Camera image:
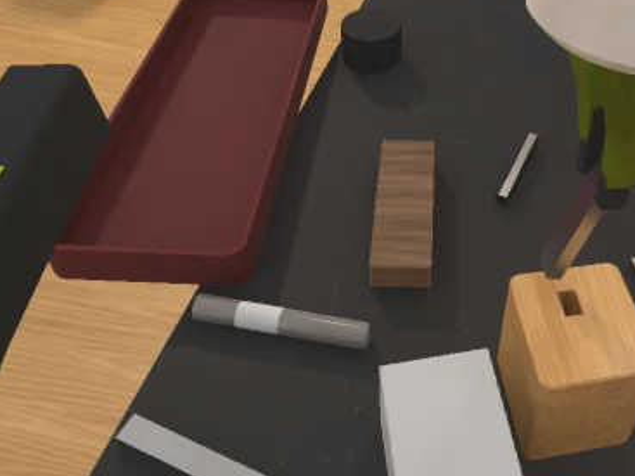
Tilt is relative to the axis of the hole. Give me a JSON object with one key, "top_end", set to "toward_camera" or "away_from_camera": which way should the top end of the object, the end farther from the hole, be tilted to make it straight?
{"top_end": "toward_camera"}
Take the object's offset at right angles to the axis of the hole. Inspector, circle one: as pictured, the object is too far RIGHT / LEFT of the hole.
Left
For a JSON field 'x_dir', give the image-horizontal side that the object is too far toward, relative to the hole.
left
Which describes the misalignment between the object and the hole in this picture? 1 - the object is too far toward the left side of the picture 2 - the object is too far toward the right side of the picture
1
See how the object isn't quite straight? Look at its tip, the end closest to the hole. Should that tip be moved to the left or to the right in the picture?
Right
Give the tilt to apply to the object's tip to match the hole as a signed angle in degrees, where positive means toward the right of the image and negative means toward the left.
+14°
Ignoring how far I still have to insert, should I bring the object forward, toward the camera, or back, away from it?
I should bring it forward.
